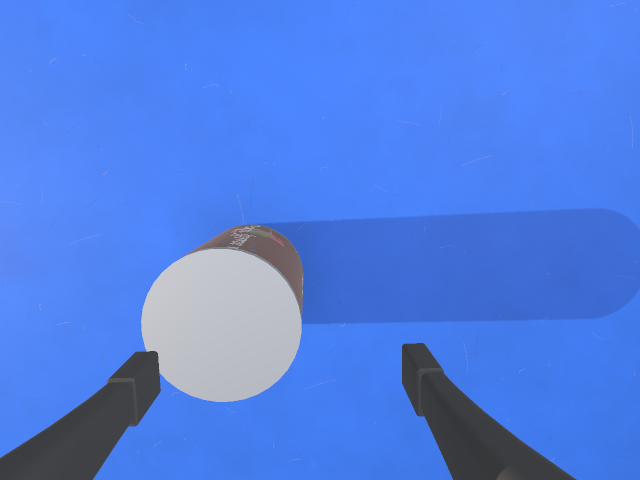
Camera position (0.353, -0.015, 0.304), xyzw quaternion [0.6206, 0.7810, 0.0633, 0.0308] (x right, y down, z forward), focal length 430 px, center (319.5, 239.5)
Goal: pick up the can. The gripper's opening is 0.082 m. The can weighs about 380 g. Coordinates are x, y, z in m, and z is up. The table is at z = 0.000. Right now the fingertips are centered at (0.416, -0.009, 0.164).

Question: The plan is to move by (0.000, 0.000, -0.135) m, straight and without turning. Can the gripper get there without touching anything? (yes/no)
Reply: no

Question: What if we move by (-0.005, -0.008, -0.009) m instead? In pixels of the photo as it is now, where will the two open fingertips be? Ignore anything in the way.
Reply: (147, 341) and (377, 335)

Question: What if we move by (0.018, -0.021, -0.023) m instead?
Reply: (118, 378) and (327, 372)
